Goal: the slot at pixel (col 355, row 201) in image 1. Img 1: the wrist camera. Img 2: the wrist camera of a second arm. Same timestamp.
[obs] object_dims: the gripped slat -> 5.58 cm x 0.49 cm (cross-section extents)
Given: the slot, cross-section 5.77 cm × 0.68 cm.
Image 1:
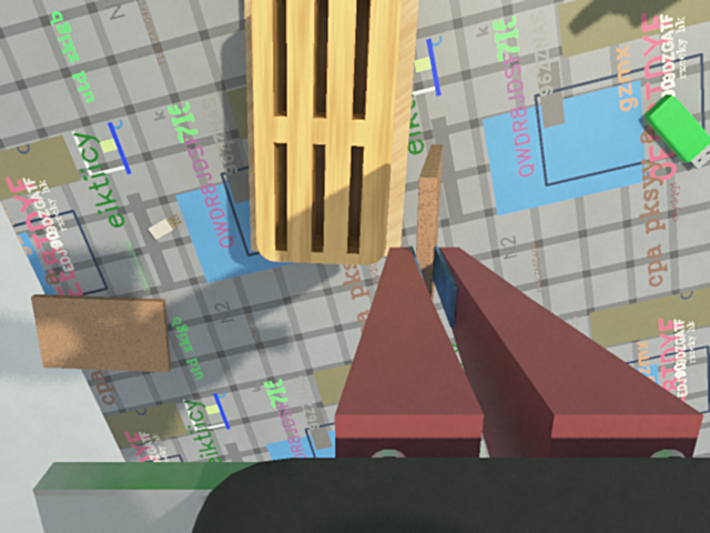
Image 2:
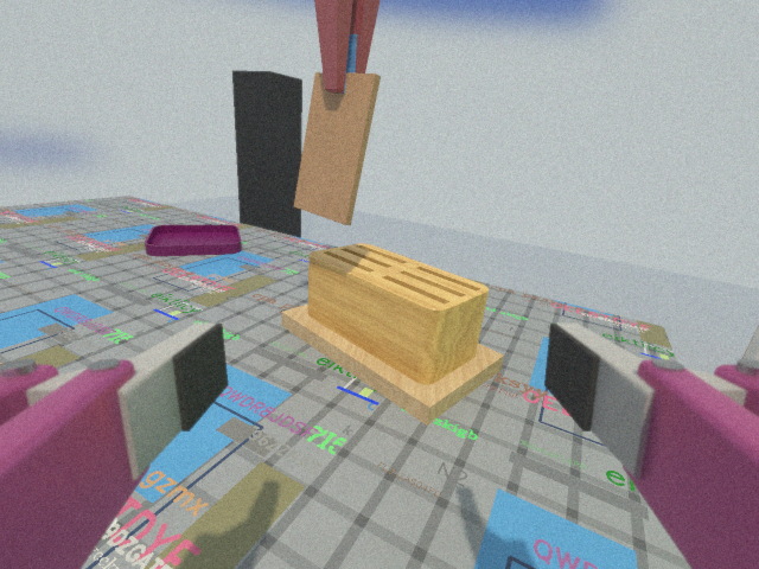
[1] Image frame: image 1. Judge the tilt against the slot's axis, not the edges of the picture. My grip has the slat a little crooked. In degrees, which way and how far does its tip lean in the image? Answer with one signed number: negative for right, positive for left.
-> -10°

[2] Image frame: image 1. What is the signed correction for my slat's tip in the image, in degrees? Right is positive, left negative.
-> -10°

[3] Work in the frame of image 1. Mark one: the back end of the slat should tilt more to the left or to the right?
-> right

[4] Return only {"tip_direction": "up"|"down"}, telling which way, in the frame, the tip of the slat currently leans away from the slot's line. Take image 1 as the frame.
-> {"tip_direction": "down"}

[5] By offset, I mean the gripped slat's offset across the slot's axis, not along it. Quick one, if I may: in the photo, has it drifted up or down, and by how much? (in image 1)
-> Up, 7.0 mm

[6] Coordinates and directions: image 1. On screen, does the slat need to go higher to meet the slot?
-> No

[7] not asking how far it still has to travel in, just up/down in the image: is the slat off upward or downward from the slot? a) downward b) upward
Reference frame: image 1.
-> b

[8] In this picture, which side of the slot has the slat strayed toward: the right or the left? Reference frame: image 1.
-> It has strayed toward the right.

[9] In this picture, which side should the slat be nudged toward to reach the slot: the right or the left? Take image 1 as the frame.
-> It should be nudged toward the left.

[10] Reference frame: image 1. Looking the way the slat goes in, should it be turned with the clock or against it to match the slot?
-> With it
